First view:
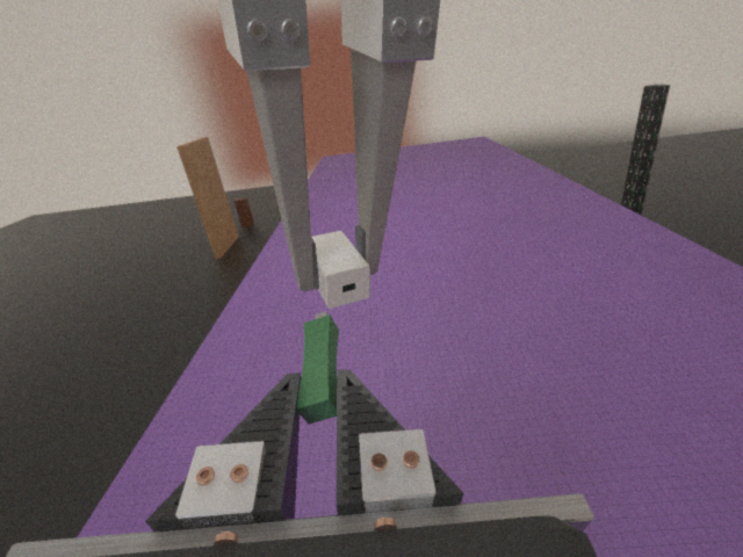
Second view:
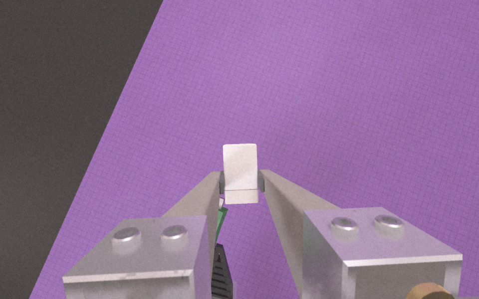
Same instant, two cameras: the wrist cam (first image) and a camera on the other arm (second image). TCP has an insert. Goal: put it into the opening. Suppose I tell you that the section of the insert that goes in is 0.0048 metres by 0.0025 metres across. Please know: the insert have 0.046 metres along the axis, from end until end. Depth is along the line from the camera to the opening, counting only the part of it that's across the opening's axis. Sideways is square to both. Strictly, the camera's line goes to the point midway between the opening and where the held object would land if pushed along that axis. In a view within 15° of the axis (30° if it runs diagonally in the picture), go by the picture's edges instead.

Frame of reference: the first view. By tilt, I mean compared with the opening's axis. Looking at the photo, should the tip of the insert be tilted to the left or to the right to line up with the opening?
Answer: To the left.
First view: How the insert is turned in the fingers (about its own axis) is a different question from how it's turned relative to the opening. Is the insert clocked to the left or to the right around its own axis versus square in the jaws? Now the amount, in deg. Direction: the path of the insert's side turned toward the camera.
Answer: Can't tell exactly from this view: probably between 34° left and 3° left. A closer look or another angle would help.
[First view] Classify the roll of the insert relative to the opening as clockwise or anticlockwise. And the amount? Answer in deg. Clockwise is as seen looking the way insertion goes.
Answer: Unclear from this view: somewhere between 8° anticlockwise and 39° anticlockwise. I'd look again from closer, or from another side.
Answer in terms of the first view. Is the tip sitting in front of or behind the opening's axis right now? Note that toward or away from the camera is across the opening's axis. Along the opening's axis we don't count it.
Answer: Behind
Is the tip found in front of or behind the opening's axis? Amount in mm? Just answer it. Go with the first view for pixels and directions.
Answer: 5 mm behind
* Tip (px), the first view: (322, 314)
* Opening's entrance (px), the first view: (349, 287)
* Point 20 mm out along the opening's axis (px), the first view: (368, 316)
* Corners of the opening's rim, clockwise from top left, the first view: (342, 286), (355, 282), (355, 289), (343, 292)
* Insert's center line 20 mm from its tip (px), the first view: (320, 351)
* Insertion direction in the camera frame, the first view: [-0.40, -0.52, 0.76]
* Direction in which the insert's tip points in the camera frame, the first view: [-0.08, -0.60, 0.80]
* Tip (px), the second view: (221, 197)
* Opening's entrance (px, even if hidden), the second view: (241, 199)
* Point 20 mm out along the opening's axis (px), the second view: (242, 231)
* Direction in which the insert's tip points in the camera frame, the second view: [0.29, -0.95, -0.08]
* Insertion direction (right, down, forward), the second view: [-0.04, -1.00, -0.05]
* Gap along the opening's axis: 1 mm
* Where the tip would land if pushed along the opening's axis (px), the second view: (221, 196)
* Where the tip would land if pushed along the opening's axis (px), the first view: (321, 313)
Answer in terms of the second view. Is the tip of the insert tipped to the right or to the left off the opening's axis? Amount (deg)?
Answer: Can't tell exactly from this view: probably between 5° right and 36° right. I'd look again from closer, or from another side.
